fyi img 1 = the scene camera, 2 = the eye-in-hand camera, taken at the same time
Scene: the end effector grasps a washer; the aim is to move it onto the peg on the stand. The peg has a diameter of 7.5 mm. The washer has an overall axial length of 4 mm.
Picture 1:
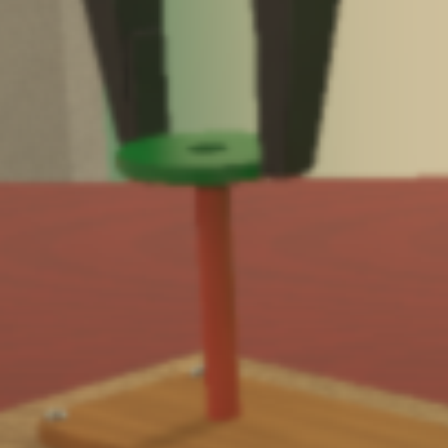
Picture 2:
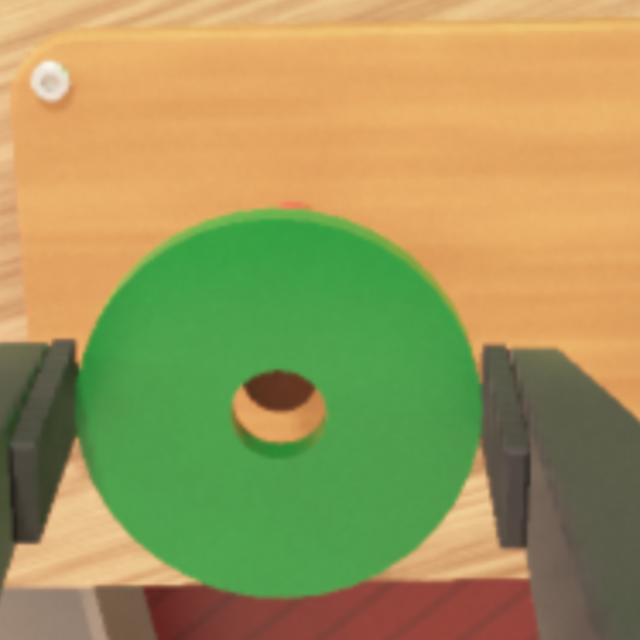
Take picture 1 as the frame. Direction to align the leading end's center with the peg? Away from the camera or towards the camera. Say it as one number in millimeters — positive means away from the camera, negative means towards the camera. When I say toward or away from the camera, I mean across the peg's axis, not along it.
+0.6
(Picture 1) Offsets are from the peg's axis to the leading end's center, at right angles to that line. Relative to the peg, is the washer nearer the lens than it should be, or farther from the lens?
Nearer
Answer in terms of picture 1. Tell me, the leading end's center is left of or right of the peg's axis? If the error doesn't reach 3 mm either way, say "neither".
neither
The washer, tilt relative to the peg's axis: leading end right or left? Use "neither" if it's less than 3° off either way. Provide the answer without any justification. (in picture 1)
neither
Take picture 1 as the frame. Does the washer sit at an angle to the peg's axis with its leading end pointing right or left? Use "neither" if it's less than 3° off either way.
neither
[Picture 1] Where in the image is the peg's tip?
[211, 185]
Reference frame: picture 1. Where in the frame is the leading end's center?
[208, 167]
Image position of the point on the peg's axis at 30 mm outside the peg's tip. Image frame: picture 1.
[204, 47]
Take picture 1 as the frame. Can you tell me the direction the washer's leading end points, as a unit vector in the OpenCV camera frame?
[0.01, 0.96, 0.26]
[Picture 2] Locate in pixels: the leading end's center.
[280, 399]
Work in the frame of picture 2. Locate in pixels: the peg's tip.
[279, 377]
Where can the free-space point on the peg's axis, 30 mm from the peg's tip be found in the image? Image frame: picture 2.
[268, 501]
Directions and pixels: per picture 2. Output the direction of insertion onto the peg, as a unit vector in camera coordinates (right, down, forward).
[0.00, -0.33, 0.94]
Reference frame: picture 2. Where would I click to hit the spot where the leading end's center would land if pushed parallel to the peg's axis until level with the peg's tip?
[281, 384]
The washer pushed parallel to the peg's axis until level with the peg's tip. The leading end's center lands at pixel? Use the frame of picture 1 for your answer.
[209, 186]
